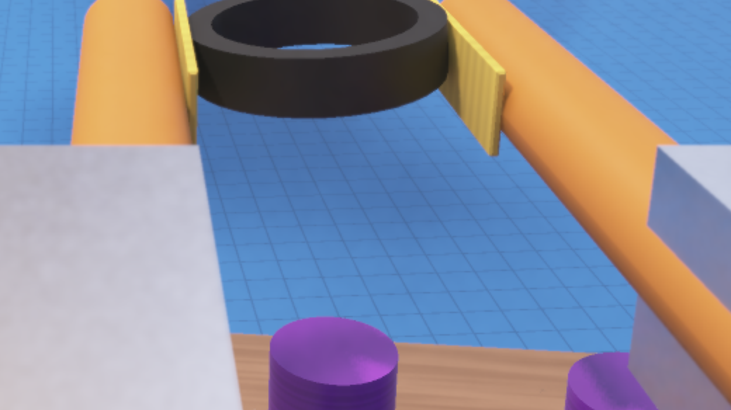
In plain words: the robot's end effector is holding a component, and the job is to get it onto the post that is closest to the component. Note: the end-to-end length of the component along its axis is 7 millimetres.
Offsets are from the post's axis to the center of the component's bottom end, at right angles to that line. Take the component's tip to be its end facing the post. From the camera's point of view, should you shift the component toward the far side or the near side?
The near side
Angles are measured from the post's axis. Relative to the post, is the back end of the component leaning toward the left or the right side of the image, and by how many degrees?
Toward the left side, 4 degrees
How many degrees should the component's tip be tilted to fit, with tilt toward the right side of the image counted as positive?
-4°
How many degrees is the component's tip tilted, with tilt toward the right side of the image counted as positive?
4°
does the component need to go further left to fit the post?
no
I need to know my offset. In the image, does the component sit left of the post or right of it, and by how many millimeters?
Left of it, 3 mm
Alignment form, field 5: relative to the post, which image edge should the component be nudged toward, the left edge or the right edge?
Right edge
